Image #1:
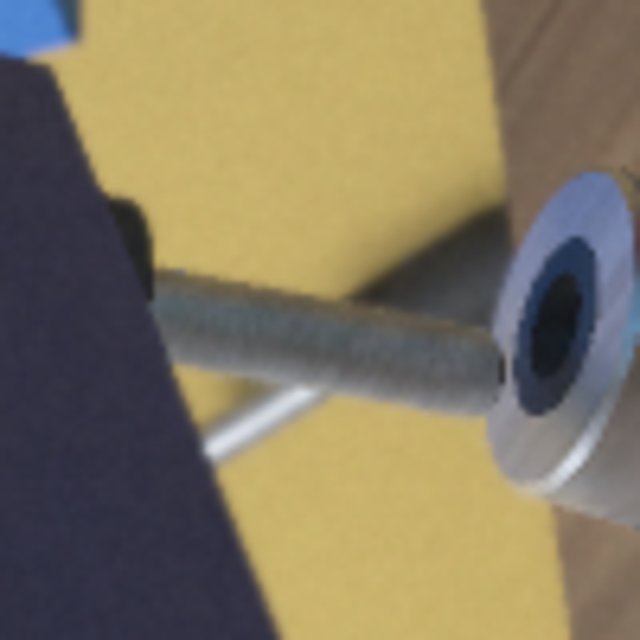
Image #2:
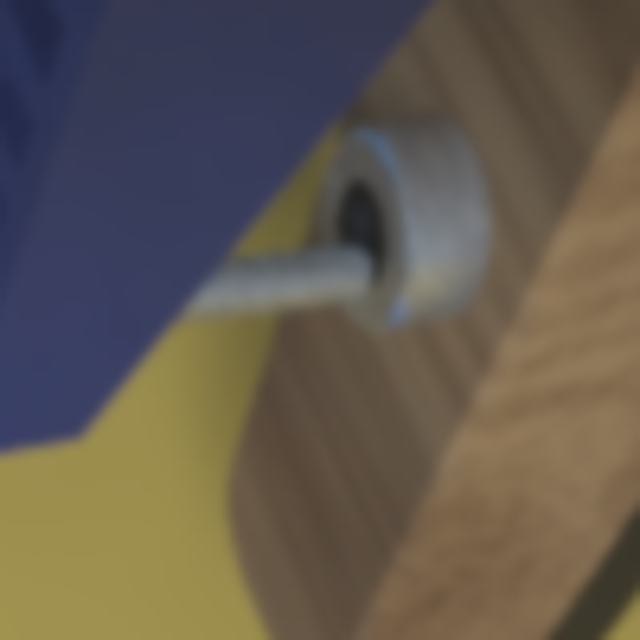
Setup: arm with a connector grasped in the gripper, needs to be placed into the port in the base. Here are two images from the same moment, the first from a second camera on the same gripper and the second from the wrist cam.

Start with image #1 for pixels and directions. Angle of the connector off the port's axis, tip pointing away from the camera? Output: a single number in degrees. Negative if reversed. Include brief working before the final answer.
If it were straight, the connector would be seen about 68° from end-on
It's seen about 61° from end-on
Its rear end leans 68 - 61 = 7° toward the camera, so its tip points away from the camera
Answer: +7

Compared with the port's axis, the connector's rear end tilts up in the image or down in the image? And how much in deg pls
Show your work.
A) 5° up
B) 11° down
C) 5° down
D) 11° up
Tip at (489, 376)
10 mm back along its center line: (281, 337)
If it were straight, that would be at (277, 312)
The difference has a component of 22.0 px down in the image
At about 23.44 px/mm, that's 22.0 / 23.44 = 0.9 mm
Its rear end leans asin(0.9 / 10) = 5° that way, so its tip points up in the image
Answer: C

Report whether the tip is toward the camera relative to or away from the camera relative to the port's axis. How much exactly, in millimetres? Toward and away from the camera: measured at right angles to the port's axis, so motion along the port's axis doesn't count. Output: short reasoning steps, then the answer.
Image #1: tip at (489, 376), port at (556, 326)
Image #2: tip at (362, 272), port at (361, 234)
Let g be the gap along the axis, d the offset away from image #1's camera, and s the offset downward in image #1
s ≈ 2.9 mm
In image #1 it looks 2.2 mm out along the axis: 0.92 g + 0.39 d = 2.2
In image #2 it looks 2.6 mm across the axis (down is positive): 0.99 d + 0.16 s = 2.6
Solving: g = 1.5 mm, d = 2.2 mm
Answer: away, 2.2 mm
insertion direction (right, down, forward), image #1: [0.94, 0.30, 0.13]
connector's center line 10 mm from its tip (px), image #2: (234, 287)
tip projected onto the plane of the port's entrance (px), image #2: (381, 267)
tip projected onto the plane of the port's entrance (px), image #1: (519, 385)
